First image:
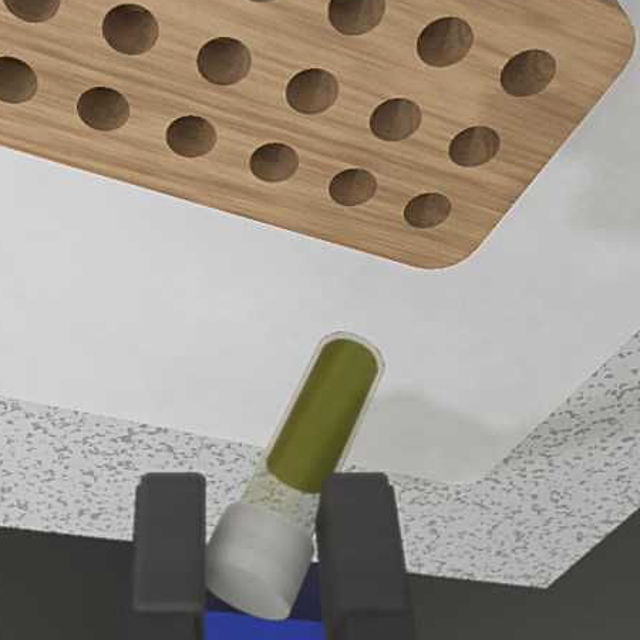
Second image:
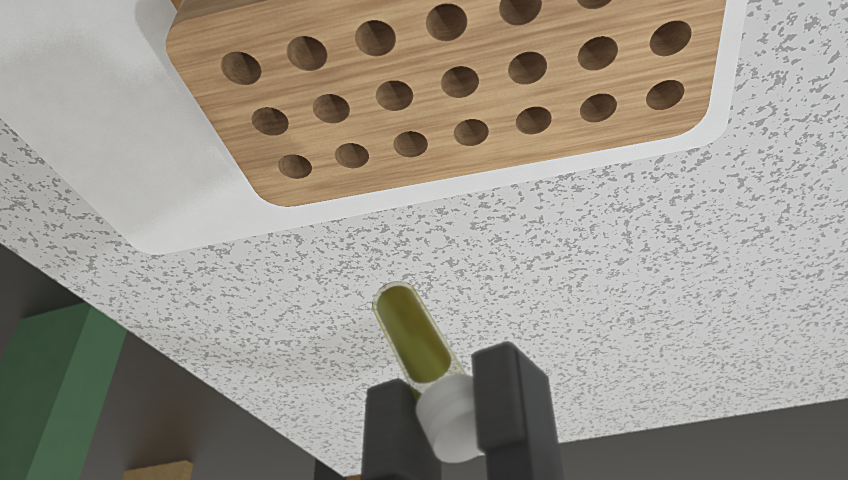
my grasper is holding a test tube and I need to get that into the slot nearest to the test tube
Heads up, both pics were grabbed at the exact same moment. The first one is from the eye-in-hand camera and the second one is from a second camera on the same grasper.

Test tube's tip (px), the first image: (352, 353)
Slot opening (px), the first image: (312, 91)
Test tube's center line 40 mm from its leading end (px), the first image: (255, 559)
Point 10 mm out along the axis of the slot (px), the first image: (315, 116)
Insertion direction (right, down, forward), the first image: [0.00, -0.72, 0.69]
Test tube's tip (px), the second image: (393, 298)
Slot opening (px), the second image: (394, 96)
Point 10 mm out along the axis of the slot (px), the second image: (394, 115)
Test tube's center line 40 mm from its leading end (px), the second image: (458, 417)
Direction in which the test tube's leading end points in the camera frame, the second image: [-0.36, -0.51, 0.78]
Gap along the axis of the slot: 79.5 mm
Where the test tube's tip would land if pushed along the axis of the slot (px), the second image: (394, 97)
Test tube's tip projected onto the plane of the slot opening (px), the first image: (314, 89)
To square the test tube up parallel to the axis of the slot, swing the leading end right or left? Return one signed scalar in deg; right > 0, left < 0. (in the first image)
-25.9
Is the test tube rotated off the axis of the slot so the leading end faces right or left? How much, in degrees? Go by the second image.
Left, 18.7 degrees
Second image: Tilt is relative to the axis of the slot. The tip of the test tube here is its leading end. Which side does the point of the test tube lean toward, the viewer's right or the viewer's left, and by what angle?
The viewer's left, 18.7°
